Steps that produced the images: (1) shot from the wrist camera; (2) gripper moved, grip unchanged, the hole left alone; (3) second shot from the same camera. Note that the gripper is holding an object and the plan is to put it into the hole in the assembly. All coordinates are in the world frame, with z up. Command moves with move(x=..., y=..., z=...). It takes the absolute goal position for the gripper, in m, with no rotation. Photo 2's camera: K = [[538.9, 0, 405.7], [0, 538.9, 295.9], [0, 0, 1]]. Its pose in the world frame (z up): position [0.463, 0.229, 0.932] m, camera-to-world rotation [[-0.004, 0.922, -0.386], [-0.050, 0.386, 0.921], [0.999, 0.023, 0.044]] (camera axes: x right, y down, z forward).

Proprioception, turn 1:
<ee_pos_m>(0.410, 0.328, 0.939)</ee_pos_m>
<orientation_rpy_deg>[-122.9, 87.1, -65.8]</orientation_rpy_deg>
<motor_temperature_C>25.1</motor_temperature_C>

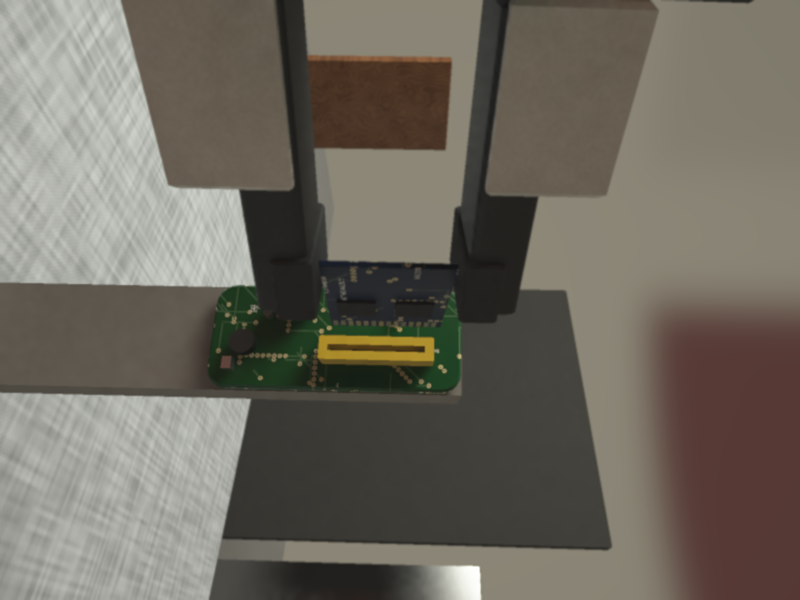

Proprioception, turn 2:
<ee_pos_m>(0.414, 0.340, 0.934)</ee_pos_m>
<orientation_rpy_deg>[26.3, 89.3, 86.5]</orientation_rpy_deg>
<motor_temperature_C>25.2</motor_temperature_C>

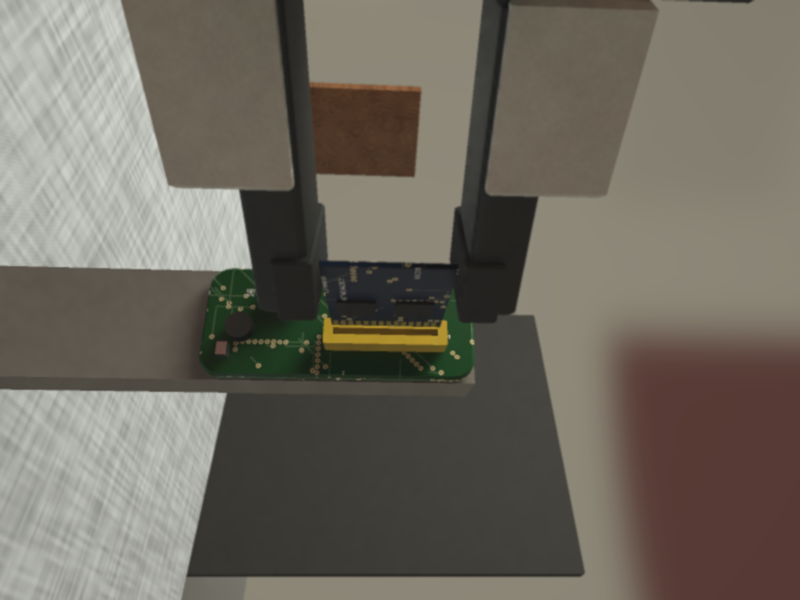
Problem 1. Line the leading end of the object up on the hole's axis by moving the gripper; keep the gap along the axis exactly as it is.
move(x=0.414, y=0.340, z=0.934)
